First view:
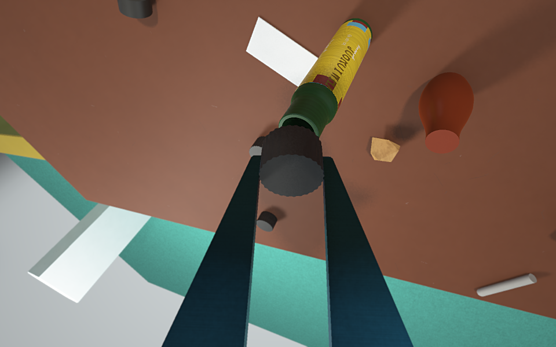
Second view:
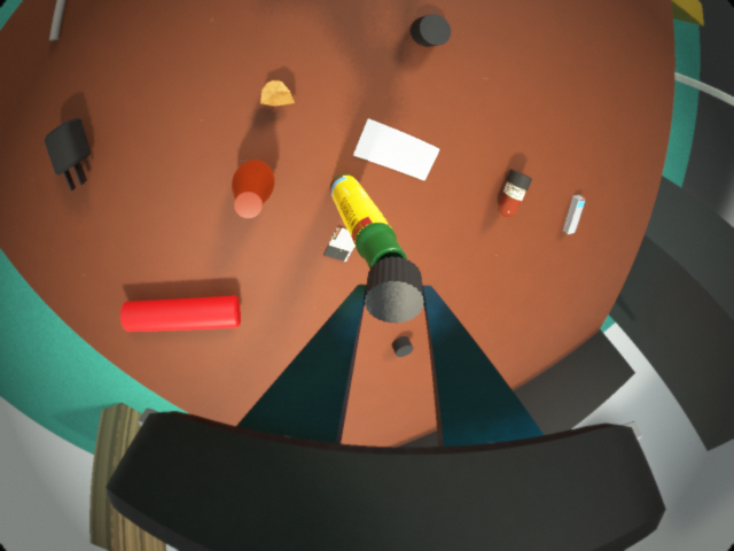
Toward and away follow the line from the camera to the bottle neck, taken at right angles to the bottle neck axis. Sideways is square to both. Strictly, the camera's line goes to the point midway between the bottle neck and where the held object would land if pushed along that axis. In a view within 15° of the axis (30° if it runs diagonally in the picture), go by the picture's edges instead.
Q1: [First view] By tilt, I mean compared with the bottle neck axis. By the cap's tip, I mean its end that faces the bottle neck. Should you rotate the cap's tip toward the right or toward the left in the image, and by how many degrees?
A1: Toward the right, 19.6°

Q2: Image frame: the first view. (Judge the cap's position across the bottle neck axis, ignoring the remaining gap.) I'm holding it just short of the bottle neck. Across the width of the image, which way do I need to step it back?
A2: To the left.

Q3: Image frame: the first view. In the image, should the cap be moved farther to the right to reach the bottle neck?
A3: No

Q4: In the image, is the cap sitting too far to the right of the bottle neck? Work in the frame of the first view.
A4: Yes
